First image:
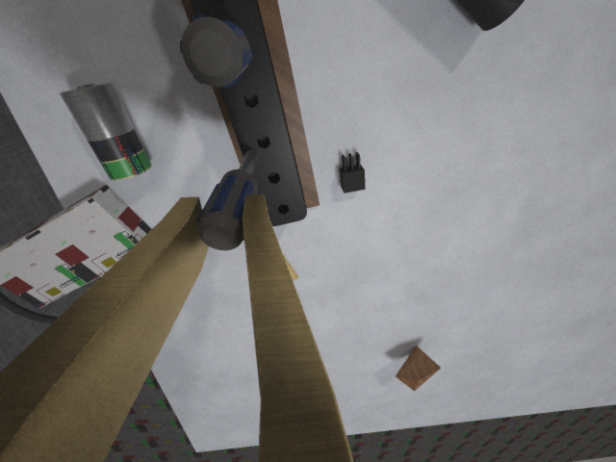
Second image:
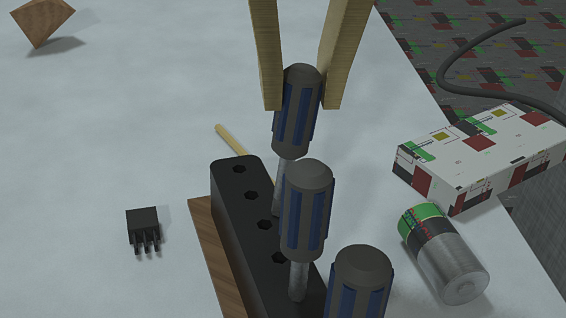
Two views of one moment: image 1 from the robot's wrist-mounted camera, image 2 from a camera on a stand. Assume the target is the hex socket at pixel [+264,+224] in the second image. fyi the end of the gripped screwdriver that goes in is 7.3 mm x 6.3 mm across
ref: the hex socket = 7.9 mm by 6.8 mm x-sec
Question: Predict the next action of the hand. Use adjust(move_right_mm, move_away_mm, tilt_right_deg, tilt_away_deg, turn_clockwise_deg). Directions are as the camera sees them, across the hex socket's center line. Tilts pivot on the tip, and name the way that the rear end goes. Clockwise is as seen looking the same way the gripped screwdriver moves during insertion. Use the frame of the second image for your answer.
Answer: adjust(-6.0, -7.9, -5, -5, -12)
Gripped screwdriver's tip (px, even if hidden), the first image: [252, 155]
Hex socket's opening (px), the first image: [263, 142]
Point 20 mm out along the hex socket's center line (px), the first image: [262, 153]
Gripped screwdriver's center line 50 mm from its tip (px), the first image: [233, 200]
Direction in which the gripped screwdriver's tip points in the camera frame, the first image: [0.01, -0.61, 0.79]
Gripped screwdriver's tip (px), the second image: [277, 213]
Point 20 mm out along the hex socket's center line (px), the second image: [266, 192]
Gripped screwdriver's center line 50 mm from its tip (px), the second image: [294, 122]
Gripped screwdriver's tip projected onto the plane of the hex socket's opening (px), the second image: [277, 213]
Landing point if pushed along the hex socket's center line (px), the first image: [252, 154]
